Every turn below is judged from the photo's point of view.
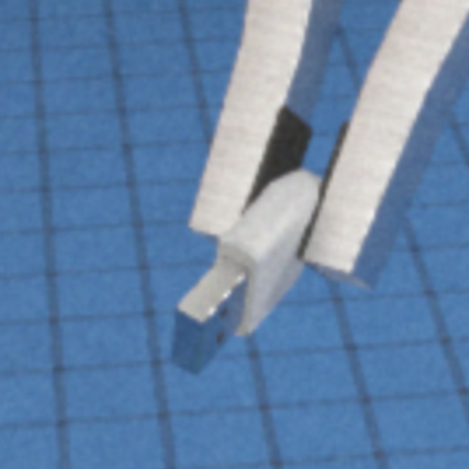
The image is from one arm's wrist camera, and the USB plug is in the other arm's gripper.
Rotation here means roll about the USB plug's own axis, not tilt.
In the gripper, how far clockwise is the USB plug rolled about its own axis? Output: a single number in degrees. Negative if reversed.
16.4

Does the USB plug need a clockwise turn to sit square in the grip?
No
